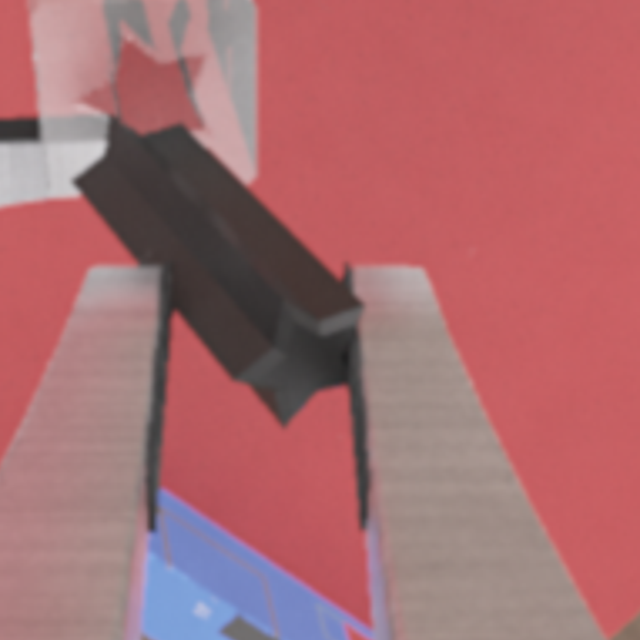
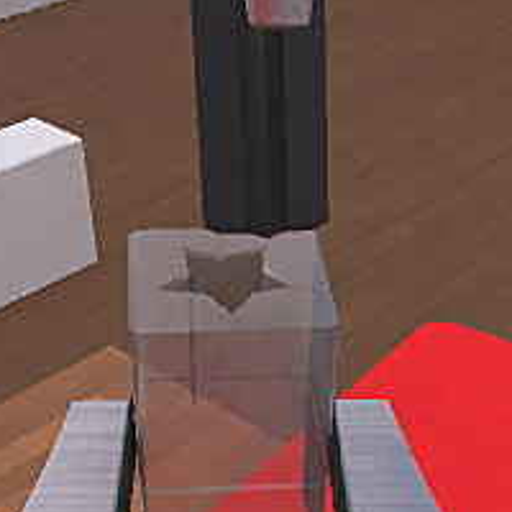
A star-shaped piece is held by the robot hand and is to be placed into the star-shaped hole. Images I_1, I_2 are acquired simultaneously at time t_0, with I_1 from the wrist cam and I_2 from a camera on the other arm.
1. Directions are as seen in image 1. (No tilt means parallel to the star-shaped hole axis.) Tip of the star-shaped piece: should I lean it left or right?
Right.
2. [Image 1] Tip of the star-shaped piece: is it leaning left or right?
Left.
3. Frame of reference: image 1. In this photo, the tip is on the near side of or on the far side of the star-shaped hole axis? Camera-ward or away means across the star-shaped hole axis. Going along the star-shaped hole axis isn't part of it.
far side
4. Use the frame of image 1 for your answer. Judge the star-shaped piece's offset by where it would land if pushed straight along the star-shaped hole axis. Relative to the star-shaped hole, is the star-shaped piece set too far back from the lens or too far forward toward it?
Too far back from the lens, 3 mm.
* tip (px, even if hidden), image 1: (130, 164)
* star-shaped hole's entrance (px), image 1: (149, 99)
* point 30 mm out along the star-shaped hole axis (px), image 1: (186, 259)
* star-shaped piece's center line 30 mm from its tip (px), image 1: (266, 316)
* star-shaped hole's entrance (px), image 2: (228, 275)
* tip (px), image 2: (264, 229)
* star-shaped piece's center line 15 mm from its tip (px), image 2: (259, 66)
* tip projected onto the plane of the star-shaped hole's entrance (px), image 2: (263, 287)
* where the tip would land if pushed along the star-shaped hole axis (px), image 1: (124, 133)
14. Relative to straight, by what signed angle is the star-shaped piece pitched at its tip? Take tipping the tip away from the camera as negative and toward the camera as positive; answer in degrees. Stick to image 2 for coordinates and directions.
+16.0°
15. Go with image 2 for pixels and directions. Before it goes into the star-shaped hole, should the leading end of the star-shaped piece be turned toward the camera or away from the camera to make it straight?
away
